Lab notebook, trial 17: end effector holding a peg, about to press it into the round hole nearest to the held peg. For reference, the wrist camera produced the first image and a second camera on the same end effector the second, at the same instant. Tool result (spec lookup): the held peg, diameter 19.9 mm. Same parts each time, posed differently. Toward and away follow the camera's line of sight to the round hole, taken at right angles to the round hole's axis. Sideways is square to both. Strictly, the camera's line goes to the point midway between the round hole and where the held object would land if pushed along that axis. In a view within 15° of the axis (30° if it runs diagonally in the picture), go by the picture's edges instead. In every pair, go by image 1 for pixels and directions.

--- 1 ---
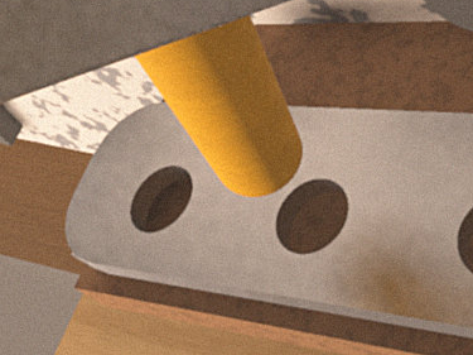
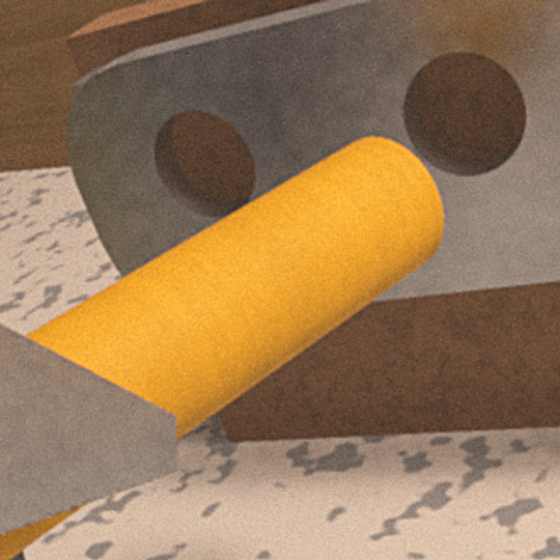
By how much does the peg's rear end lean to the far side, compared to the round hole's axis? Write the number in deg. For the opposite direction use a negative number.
-19
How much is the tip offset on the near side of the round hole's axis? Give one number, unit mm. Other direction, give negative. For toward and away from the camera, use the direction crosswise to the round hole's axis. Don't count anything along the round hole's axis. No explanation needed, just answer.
2
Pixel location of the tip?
[258, 154]

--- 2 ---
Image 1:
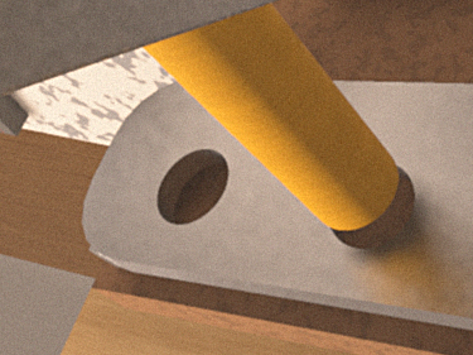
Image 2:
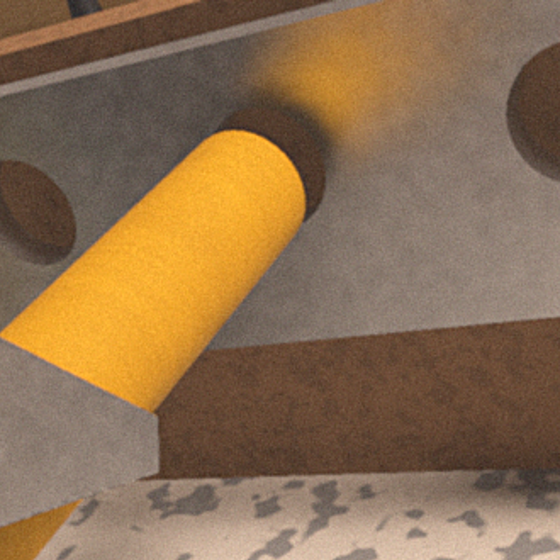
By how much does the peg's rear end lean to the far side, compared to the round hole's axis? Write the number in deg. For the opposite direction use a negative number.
0
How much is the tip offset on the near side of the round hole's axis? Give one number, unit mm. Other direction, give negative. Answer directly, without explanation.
0
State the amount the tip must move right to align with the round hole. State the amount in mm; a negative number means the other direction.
0
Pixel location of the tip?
[354, 185]
